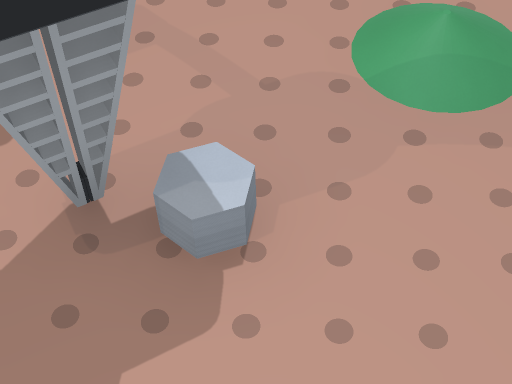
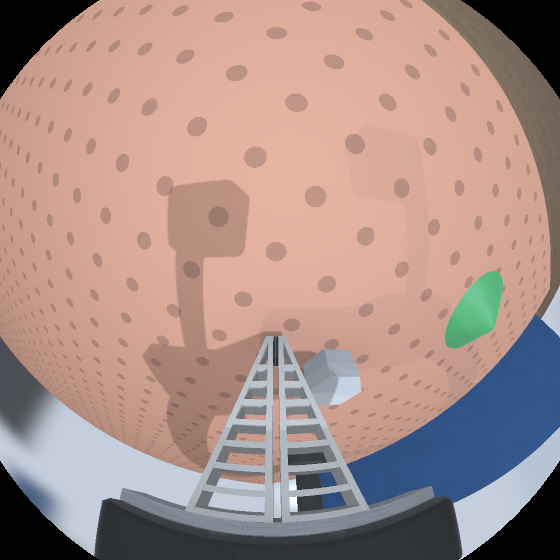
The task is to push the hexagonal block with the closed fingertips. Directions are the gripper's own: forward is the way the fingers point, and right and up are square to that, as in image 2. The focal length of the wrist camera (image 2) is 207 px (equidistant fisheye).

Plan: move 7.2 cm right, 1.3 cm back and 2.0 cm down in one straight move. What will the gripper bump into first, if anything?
The hexagonal block

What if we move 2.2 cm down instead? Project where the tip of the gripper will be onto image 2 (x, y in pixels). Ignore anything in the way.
(275, 363)

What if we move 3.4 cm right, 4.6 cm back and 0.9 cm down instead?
(343, 416)

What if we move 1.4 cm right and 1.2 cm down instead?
(298, 353)

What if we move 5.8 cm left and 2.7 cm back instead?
(169, 370)
